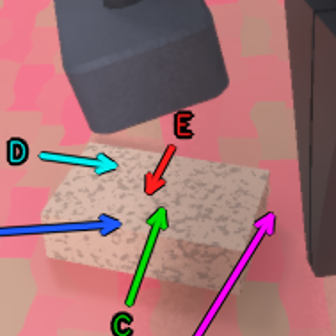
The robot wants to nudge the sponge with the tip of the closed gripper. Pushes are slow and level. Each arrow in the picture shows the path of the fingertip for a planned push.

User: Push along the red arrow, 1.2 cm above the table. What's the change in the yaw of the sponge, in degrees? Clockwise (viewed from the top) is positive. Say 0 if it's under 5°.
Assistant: -16
